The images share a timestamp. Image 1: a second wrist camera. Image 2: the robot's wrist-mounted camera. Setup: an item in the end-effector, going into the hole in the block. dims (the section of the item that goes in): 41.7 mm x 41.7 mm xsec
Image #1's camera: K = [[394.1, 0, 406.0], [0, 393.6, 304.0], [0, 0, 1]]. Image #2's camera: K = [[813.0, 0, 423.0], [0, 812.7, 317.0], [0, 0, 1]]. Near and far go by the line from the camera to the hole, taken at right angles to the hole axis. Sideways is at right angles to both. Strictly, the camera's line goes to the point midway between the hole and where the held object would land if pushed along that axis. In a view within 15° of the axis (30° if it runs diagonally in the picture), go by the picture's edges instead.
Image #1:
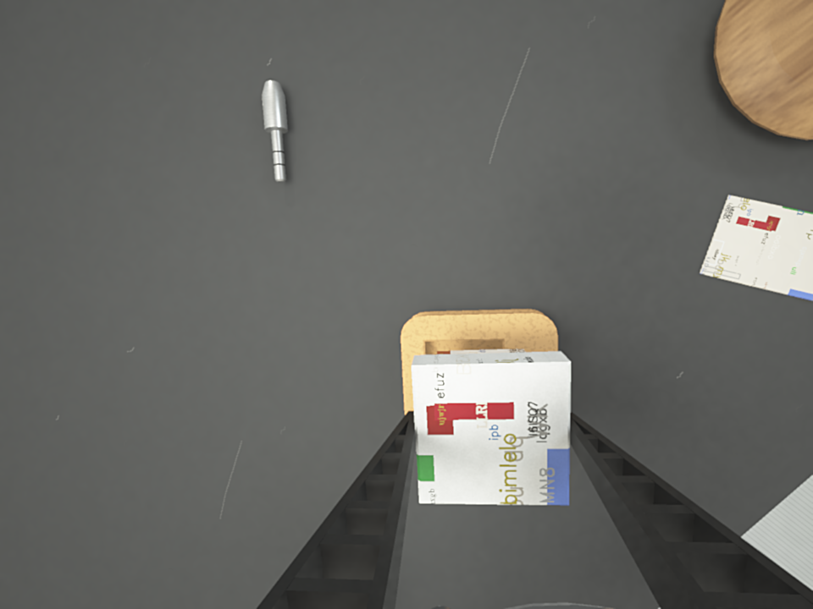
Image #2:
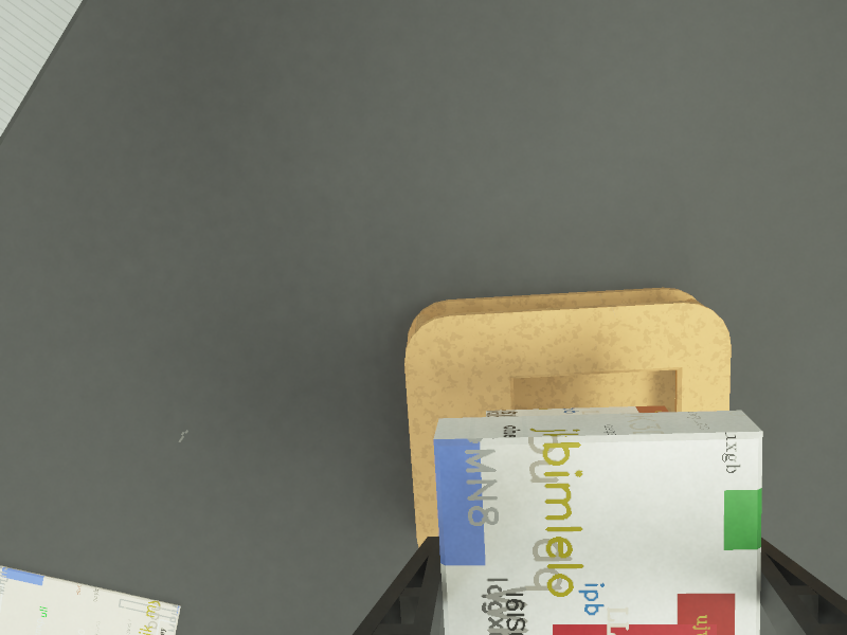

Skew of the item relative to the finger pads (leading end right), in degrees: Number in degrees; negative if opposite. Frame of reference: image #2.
0
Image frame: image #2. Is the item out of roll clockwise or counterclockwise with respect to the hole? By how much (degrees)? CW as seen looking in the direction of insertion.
0°
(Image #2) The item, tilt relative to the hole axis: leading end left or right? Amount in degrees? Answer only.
3° right
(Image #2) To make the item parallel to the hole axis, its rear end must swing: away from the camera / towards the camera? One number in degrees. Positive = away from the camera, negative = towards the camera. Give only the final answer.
5
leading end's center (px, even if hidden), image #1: [480, 389]
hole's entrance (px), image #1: [464, 378]
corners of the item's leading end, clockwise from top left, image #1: [439, 352], [520, 350], [521, 425], [442, 426]
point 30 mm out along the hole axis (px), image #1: [462, 396]
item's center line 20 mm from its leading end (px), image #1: [484, 406]
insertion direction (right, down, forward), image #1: [0.18, -0.11, 0.98]
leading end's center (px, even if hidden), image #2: [576, 489]
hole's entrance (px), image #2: [596, 451]
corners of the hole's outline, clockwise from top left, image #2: [513, 379], [678, 370], [676, 520], [519, 527]
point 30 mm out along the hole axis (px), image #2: [621, 503]
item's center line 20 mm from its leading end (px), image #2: [584, 524]
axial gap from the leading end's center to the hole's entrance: 20.3 mm
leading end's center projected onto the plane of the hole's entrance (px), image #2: [563, 455]
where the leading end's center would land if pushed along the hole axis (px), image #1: [480, 377]
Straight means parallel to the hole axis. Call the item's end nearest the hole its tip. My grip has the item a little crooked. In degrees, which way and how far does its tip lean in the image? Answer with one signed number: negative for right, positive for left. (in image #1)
5°
